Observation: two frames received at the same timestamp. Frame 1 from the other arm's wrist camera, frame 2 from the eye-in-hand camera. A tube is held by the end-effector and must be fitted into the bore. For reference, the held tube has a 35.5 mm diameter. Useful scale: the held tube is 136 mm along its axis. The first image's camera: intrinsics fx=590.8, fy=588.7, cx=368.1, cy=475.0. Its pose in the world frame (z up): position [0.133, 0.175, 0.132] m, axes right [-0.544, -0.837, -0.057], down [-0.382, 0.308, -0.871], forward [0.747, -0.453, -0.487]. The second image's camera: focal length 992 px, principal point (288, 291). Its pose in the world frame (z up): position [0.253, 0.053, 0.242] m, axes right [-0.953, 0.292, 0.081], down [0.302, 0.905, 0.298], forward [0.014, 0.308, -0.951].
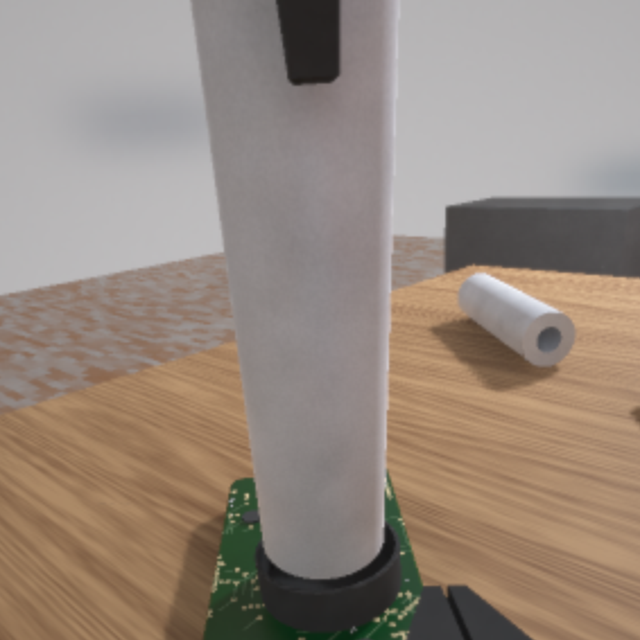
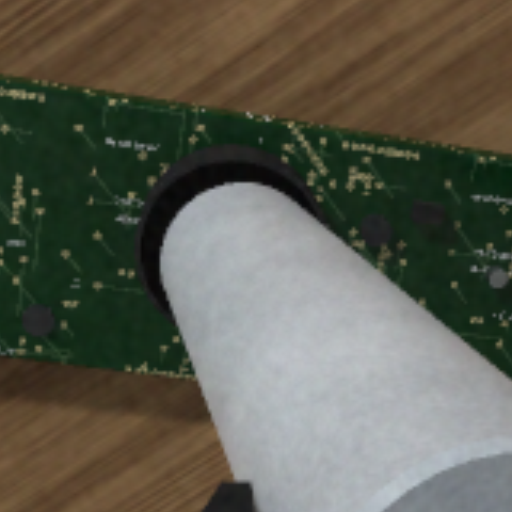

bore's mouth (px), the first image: (327, 545)
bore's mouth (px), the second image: (232, 252)
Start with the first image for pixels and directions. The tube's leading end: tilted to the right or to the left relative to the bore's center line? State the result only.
left
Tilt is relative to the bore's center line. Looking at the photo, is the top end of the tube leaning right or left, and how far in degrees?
Right, 3°
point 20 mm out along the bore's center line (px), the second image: (235, 277)
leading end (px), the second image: (241, 262)
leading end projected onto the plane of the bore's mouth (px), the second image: (240, 256)
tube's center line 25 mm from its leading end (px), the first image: (320, 466)
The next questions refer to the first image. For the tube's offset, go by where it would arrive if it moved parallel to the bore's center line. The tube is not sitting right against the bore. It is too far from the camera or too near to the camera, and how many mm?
Too near to the camera, by 2 mm.
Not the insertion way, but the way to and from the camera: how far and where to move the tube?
2 mm farther from the camera
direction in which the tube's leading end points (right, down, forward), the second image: [-0.21, -0.27, 0.94]
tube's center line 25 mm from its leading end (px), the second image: (262, 292)
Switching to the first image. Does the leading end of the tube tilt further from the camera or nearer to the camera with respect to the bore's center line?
further
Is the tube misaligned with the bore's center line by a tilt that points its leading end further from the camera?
yes
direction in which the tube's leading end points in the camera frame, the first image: [-0.01, 0.81, 0.59]
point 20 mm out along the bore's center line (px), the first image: (321, 488)
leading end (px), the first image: (323, 535)
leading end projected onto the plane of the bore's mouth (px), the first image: (325, 549)
